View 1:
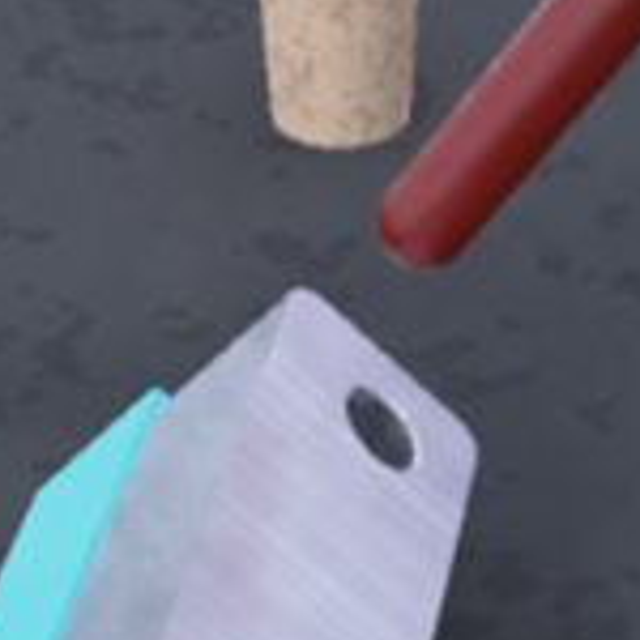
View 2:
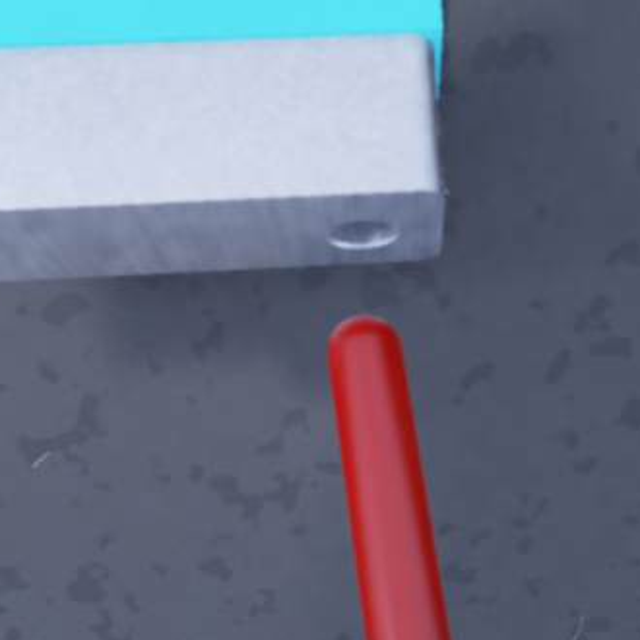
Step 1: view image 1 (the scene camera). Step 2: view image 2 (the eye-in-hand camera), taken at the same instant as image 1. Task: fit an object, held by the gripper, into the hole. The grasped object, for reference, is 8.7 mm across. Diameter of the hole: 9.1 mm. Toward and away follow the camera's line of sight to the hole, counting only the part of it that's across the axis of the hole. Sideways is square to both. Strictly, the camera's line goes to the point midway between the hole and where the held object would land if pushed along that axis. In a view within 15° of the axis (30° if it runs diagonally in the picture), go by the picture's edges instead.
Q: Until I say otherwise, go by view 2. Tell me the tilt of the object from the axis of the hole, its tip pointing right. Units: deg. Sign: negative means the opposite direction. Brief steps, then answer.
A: Tip at [359, 319]
30 mm back along its center line: [398, 572]
If it were straight, that would be at [371, 581]
The difference has a component of 26.7 px right
At about 9.25 px/mm, that's 26.7 / 9.25 = 2.9 mm
Its back end leans asin(2.9 / 30) = 6° that way, so its tip points left
=> -6

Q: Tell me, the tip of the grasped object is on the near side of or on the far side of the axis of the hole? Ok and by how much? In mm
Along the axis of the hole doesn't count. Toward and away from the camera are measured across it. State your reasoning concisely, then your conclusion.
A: View 2: tip at [359, 319], hole at [362, 234]
View 1: tip at [396, 255], hole at [383, 428]
Let g be the gap along the axis, d the offset away from view 2's camera, and s the offset to the right in view 2
s ≈ -0.8 mm
In view 2 it looks 10.0 mm out along the axis: 0.93 g + 0.36 d = 10.0
In view 1 it looks -11.5 mm across the axis (down is positive): 0.95 d - 0.31 s = -11.5
Solving: g = 15.5 mm, d = -12.4 mm
=> near side, 12.4 mm

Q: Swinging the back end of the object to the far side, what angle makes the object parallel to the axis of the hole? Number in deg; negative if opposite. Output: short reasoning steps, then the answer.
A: If it were straight, the object would be seen about 73° from end-on
It's seen about 66° from end-on
Its back end leans 73 - 66 = 7° to the near side, so its tip points to the far side
=> 7
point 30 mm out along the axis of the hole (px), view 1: [605, 248]
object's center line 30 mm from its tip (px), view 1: [604, 8]
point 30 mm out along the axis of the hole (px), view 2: [372, 460]
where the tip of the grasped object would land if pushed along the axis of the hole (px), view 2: [354, 198]
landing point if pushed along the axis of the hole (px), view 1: [288, 349]

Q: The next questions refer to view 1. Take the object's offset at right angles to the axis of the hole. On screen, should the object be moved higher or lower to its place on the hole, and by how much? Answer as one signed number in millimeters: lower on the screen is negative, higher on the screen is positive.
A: -11.6 mm

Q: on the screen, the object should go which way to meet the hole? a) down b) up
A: a
